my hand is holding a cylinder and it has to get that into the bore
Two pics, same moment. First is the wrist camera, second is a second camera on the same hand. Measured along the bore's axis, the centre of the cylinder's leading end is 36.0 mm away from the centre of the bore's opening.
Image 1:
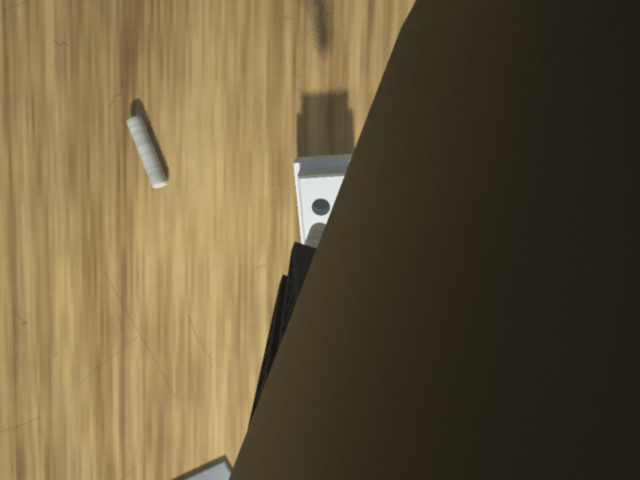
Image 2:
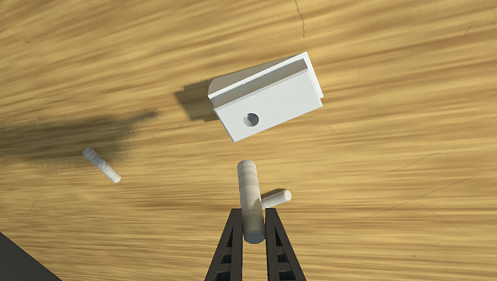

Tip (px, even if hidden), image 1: (320, 231)
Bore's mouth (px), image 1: (320, 207)
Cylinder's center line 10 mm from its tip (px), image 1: (316, 243)
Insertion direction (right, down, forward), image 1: [0.05, -0.40, 0.92]
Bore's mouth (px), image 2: (251, 120)
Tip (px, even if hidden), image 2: (246, 165)
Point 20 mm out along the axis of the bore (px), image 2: (253, 142)
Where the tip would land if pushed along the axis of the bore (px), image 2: (243, 120)
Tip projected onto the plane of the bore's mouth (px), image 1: (323, 199)

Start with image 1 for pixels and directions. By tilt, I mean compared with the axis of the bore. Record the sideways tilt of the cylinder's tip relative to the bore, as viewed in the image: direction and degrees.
Right, 5°

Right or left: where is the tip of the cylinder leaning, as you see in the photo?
right

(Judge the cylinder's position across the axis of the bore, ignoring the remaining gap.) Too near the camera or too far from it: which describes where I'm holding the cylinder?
Too near the camera.

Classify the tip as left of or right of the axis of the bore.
Right

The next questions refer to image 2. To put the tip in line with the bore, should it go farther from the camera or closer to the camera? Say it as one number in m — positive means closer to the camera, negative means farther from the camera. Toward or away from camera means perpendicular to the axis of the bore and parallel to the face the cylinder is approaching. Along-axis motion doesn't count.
0.0000

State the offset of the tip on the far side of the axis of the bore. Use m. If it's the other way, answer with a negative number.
0.0000

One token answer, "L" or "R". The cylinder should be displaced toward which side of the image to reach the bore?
R

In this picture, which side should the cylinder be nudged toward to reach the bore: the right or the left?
It should be nudged toward the right.
